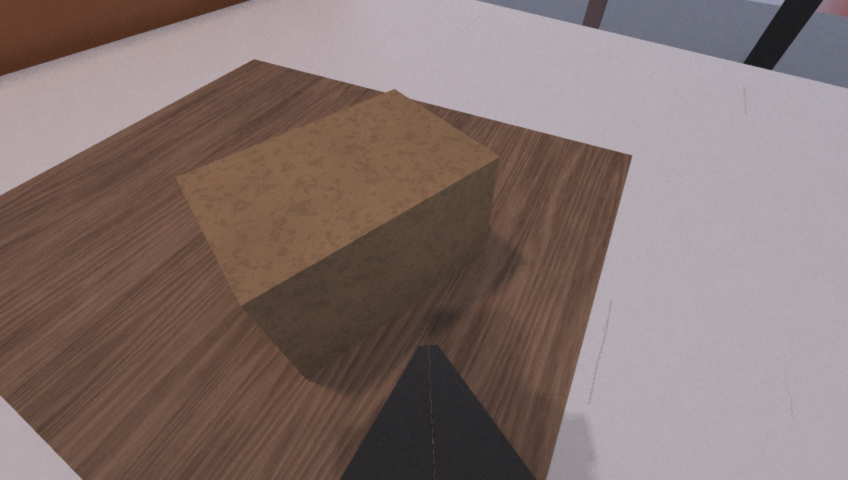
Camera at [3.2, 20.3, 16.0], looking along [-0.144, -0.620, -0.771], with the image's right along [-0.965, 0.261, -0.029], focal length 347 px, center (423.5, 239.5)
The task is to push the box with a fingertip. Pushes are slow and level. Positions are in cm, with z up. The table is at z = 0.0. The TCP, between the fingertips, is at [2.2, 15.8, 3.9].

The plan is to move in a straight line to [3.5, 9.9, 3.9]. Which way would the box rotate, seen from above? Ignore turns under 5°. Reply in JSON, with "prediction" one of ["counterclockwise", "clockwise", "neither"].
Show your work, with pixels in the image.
The push goes from [428, 355] to [366, 242].
In the image, it goes mostly up.
The center of mass is at [354, 221]. Projected to the push's height, it's at [352, 215].
The push's line passes through the center of mass.
Pushing up, through the center of mass, slides it with almost no turn.
Answer: {"prediction": "neither"}
